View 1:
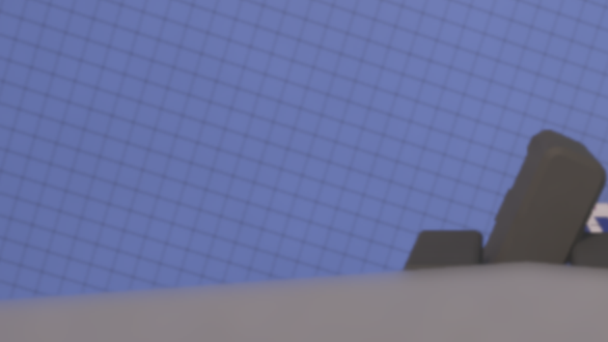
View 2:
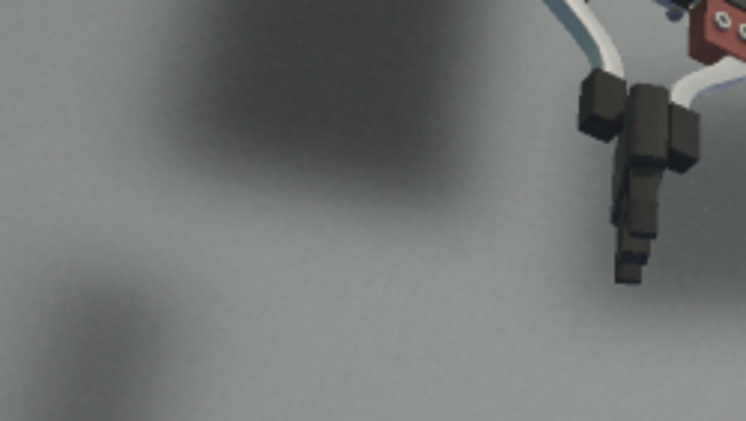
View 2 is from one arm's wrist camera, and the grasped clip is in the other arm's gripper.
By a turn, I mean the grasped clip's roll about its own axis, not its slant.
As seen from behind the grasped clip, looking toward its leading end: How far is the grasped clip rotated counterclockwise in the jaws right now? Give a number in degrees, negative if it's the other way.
-24
